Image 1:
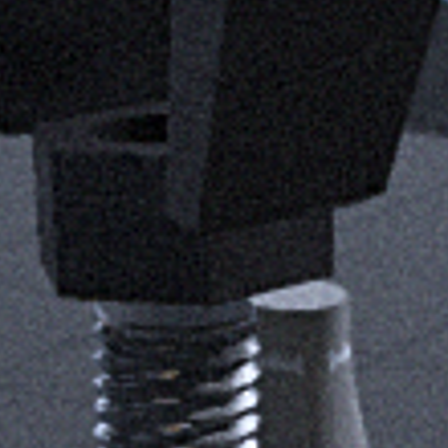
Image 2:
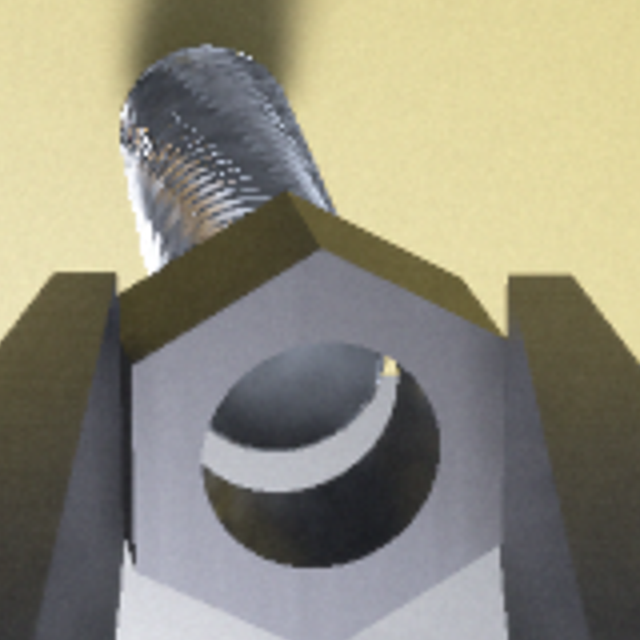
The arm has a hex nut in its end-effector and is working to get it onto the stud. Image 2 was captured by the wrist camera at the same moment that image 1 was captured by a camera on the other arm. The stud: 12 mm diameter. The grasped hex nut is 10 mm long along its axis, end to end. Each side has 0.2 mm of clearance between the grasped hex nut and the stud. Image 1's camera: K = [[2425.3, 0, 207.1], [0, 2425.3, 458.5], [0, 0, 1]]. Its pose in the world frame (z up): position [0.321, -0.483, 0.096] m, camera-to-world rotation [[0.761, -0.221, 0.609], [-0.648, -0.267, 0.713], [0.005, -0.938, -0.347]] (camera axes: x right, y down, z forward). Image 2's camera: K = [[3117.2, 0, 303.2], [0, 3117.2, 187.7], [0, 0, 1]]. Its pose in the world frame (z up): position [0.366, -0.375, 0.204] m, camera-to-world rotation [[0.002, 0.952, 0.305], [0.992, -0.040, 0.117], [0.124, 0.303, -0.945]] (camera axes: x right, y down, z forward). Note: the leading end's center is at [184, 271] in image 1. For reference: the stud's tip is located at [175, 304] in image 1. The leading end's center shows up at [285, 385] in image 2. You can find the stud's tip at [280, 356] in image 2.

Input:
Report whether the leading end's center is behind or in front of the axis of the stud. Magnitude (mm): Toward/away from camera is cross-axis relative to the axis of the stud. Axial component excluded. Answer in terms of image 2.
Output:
behind, 0.7 mm
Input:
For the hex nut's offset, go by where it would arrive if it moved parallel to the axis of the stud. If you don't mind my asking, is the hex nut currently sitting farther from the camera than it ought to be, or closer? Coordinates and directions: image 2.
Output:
farther
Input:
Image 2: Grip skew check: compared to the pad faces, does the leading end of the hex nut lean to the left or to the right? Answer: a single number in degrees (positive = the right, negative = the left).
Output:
-11
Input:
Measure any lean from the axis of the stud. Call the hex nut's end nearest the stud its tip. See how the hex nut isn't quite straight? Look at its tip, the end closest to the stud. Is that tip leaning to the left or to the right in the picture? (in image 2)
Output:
Left
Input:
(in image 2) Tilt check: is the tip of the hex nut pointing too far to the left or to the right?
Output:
left
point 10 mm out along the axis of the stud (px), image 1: [175, 165]
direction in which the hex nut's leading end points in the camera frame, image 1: [0.04, 0.95, 0.30]
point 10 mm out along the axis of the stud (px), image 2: [303, 426]
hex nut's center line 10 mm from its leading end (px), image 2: [321, 455]
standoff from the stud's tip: 2.3 mm
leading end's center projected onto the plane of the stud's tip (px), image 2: [280, 370]
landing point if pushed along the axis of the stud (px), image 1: [184, 302]
